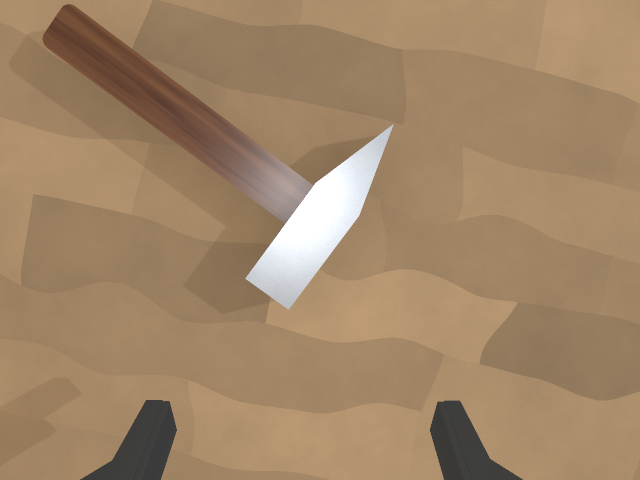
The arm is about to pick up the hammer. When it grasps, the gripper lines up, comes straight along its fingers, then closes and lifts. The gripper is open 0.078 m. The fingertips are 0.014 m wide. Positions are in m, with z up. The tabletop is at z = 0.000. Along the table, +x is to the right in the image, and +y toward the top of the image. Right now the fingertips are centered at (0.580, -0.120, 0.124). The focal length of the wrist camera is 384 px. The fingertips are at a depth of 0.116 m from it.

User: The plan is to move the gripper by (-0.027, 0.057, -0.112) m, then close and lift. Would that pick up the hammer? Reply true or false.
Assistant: false

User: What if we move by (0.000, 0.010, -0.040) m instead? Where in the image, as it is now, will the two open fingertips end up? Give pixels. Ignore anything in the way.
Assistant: (208, 335) and (401, 336)
